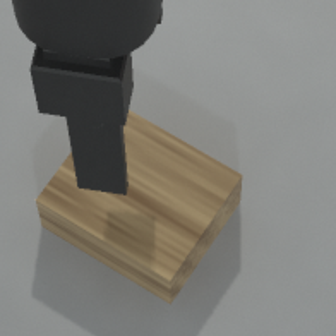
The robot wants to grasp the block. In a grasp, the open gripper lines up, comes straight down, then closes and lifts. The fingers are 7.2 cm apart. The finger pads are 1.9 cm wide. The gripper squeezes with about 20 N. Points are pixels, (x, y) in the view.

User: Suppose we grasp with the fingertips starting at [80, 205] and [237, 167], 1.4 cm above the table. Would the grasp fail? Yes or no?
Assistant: Yes
